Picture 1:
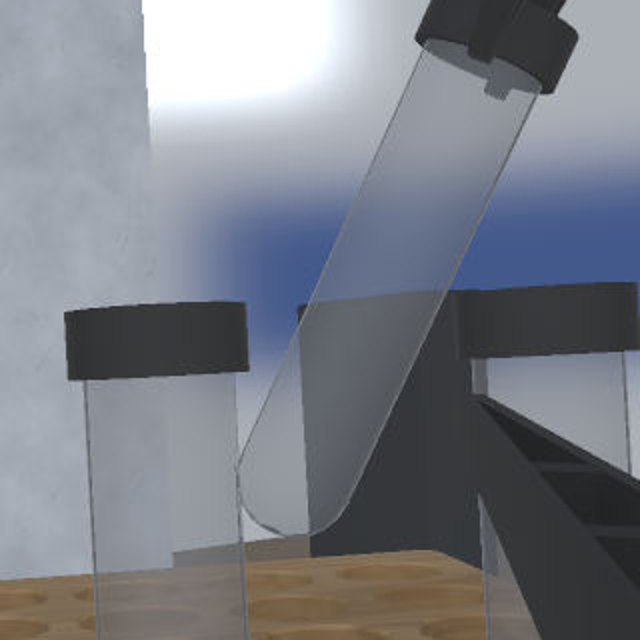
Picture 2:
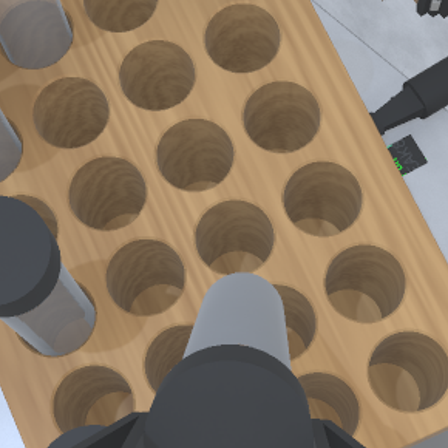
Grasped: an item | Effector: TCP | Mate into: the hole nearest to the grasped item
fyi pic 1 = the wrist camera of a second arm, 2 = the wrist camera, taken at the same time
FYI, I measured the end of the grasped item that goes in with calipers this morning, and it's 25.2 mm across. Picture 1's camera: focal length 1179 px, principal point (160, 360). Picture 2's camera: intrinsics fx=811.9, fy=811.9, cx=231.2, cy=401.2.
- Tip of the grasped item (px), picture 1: (270, 529)
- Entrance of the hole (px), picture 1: (288, 606)
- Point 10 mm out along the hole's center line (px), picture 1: (285, 562)
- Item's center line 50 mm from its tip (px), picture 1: (366, 319)
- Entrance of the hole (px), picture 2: (275, 322)
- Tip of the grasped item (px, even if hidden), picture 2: (243, 305)
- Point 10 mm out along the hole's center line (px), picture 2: (276, 314)
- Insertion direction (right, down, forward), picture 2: [0.03, 0.16, 0.99]
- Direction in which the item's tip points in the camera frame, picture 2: [0.04, -0.32, 0.95]
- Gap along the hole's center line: 19.1 mm
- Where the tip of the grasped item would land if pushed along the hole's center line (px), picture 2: (244, 321)
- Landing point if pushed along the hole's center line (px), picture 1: (275, 617)
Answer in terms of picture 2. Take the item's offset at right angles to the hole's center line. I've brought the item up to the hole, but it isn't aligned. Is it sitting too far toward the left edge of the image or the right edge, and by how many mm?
The left edge, 10.7 mm
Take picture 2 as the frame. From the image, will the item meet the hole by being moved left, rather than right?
No
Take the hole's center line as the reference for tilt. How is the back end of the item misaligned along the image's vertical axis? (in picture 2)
Tilted down
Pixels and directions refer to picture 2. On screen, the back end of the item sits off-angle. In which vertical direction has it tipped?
Down
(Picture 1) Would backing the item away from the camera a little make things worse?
No
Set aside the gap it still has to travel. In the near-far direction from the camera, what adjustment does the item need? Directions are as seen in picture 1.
Move it farther from the camera.
